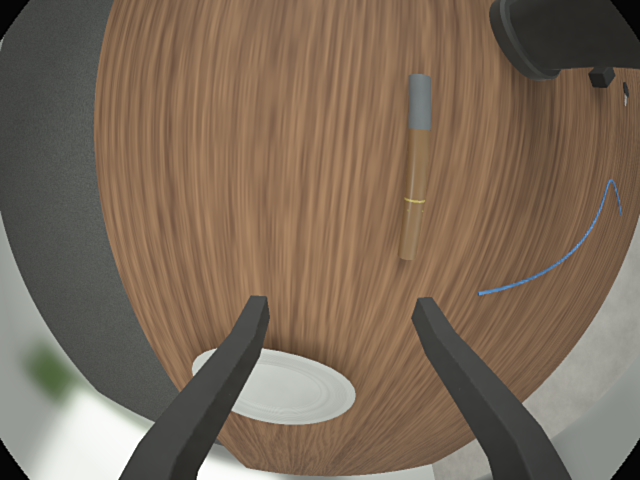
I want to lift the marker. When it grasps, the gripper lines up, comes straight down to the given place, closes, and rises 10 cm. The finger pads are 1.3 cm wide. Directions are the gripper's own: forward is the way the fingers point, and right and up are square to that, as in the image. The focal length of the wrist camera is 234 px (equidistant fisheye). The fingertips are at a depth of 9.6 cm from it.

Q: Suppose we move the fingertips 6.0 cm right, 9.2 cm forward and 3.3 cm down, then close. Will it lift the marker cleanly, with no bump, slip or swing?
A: No.

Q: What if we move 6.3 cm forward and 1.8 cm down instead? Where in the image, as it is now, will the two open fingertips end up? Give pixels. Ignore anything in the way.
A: (289, 267) and (380, 269)

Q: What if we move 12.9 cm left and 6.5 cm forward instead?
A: (140, 238) and (201, 240)

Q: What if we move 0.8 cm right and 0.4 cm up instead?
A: (287, 302) and (432, 301)

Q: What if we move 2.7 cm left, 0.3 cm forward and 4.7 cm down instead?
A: (235, 359) and (345, 366)

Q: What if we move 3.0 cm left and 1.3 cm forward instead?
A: (216, 286) and (346, 292)

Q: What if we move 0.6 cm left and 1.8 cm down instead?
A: (260, 334) and (393, 336)

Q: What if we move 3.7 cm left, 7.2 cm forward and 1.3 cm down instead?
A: (242, 253) and (328, 256)

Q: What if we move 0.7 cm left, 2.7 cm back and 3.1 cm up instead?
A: (212, 285) and (444, 289)
